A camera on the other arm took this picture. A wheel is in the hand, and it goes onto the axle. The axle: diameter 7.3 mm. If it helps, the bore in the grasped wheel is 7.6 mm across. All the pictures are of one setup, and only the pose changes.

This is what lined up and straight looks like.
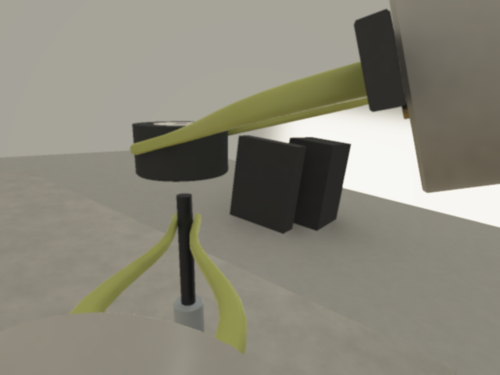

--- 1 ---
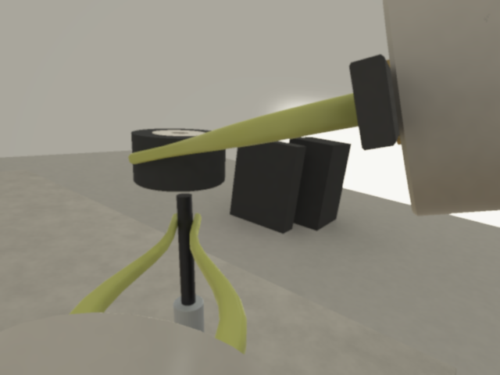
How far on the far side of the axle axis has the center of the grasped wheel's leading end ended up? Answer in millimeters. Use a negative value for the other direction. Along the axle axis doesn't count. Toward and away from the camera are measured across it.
1.1
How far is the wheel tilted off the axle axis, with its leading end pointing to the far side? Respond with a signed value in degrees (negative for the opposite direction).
1
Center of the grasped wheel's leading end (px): (180, 180)
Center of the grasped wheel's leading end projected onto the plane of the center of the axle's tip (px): (181, 194)
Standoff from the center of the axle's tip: 6.9 mm

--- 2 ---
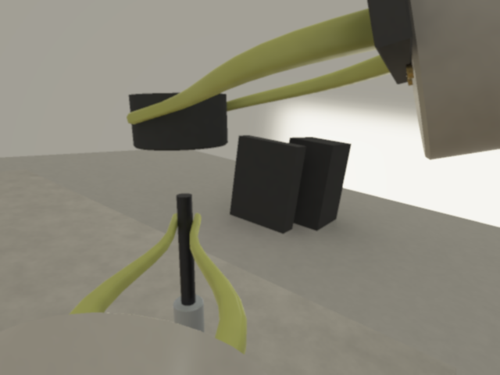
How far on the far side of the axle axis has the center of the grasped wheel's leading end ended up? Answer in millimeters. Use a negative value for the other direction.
0.0
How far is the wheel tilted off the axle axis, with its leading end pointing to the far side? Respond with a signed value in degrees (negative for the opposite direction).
-1
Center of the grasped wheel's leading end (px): (182, 145)
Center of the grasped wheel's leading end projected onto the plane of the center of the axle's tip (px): (184, 195)
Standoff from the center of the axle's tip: 23.1 mm
